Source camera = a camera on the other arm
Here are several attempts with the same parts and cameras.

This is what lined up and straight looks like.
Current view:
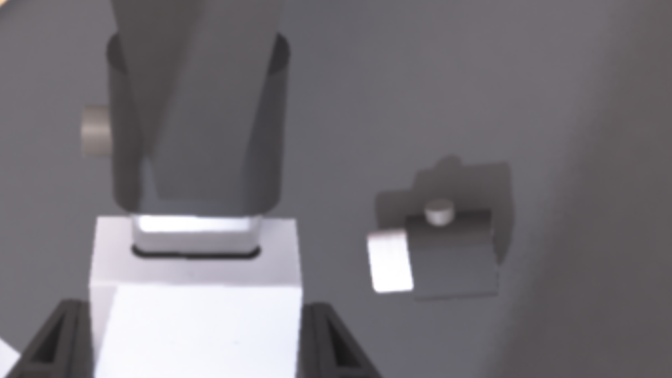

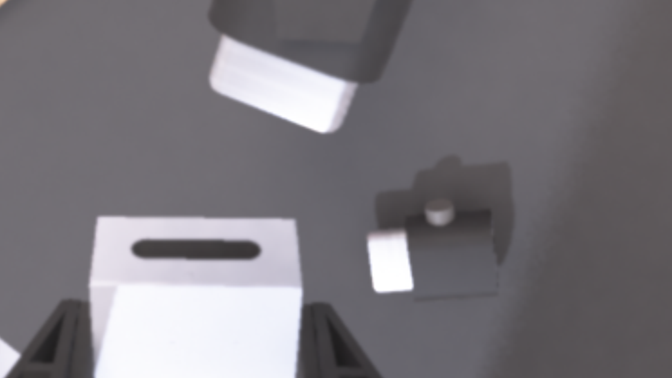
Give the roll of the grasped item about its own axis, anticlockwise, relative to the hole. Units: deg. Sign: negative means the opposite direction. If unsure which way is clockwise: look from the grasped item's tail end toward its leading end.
-15
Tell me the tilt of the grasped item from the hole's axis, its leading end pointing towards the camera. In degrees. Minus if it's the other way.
3
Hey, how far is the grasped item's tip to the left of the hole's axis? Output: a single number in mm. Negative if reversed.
-9.9
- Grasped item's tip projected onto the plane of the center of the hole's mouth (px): (265, 252)
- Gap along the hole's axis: 24.9 mm

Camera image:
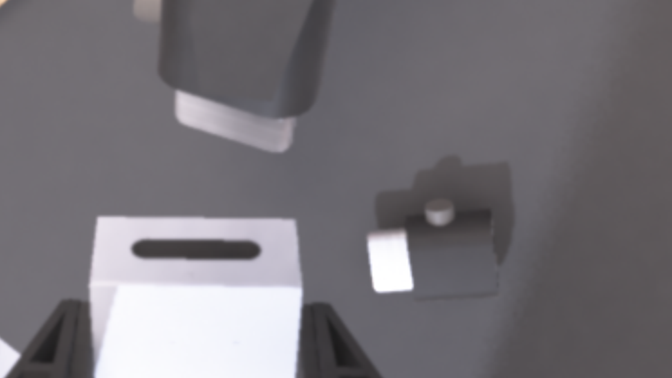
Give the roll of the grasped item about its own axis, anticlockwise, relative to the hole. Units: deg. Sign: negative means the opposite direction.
-22
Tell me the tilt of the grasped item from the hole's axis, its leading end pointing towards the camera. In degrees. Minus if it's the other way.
-7
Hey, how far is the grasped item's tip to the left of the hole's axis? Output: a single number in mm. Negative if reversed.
-4.9
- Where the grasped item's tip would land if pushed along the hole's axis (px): (230, 190)
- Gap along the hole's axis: 11.2 mm

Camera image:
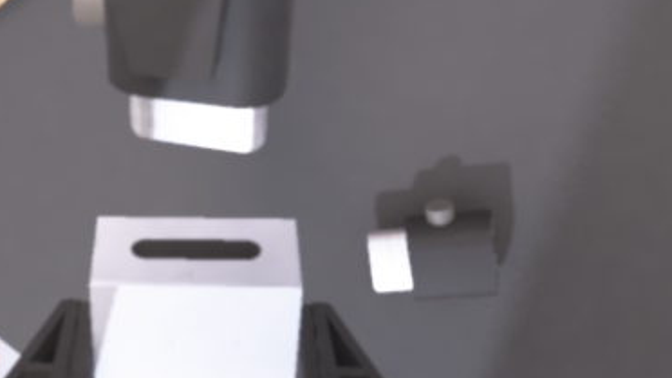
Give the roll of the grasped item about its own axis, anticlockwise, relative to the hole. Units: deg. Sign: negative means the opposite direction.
-12
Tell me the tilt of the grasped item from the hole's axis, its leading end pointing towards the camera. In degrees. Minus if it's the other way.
-3
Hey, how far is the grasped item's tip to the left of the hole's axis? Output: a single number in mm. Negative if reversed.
-0.1
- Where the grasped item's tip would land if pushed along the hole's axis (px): (196, 249)
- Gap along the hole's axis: 19.7 mm

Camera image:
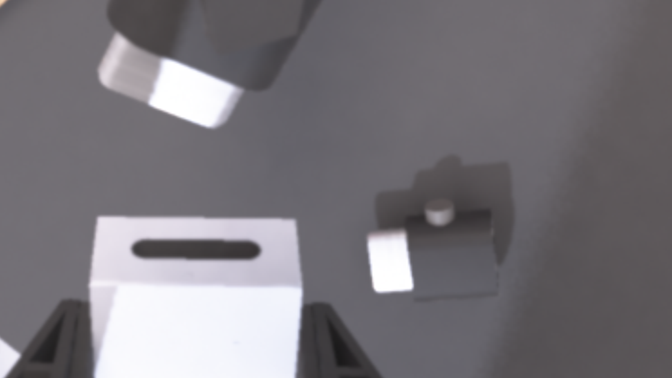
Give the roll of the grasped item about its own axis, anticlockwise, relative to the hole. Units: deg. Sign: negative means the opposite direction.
0
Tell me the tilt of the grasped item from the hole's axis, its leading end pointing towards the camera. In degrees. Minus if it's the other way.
-3
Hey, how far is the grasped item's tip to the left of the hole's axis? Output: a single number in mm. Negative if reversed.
4.9
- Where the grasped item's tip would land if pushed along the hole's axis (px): (162, 247)
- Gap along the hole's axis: 25.2 mm

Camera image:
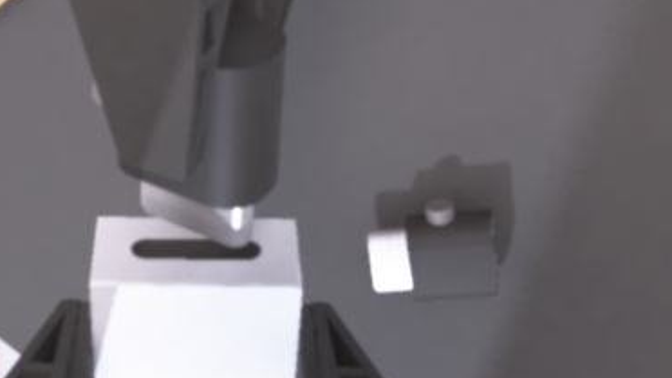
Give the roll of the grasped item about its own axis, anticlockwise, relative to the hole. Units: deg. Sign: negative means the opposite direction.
-32
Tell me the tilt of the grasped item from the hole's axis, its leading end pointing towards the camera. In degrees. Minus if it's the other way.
0
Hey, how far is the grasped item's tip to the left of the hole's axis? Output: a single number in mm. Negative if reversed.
0.1
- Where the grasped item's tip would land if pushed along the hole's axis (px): (195, 232)
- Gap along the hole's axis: 1.8 mm
